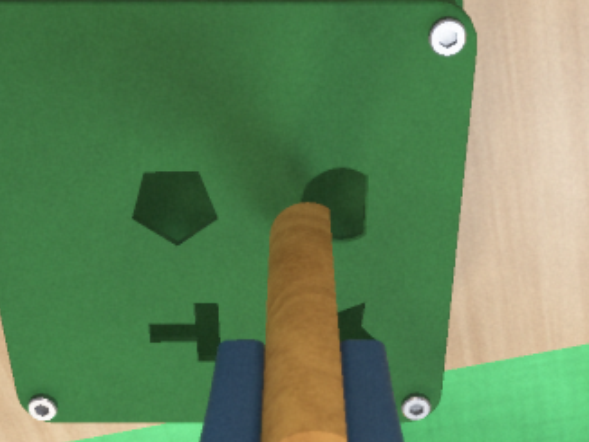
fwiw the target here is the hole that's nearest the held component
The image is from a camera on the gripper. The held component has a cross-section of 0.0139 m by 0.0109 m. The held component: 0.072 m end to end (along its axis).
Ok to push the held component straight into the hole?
No. Tilt the held component's rear end 4 degrees away from the viewer, pivoting on its tip. Move the held component 6.6 mm to the right and 1.9 mm toward the viewer. Then guide it straight in.
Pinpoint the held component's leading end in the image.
(307, 237)
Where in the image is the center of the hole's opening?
(341, 205)
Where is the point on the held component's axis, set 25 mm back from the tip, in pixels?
(309, 301)
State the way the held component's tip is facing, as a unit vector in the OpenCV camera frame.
[-0.01, -0.55, 0.84]
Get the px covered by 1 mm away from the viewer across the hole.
4.8
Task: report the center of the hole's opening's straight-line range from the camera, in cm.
20.2 cm
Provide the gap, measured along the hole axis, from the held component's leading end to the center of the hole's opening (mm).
8.4 mm
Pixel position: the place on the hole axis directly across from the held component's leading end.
(342, 227)
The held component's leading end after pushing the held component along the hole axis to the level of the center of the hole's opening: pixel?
(306, 216)
